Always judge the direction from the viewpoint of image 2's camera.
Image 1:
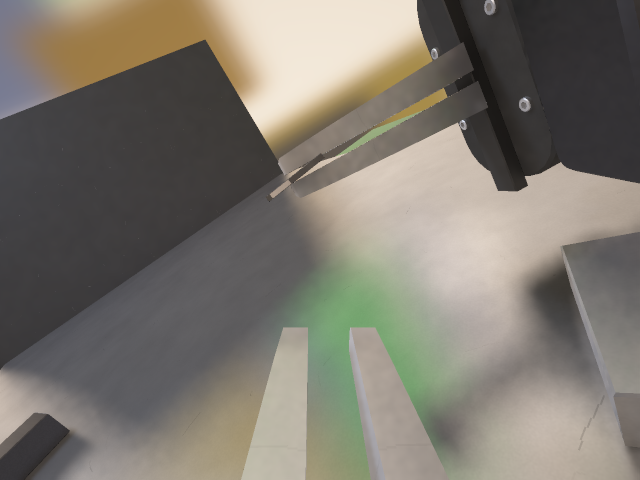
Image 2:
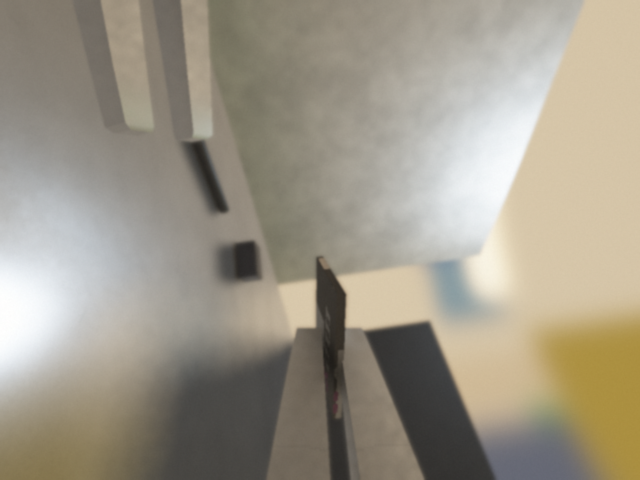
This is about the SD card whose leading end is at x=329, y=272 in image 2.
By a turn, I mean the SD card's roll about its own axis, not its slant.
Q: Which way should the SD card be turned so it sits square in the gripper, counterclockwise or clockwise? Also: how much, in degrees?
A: 9° clockwise
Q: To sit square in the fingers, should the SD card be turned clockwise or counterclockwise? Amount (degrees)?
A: 9° clockwise
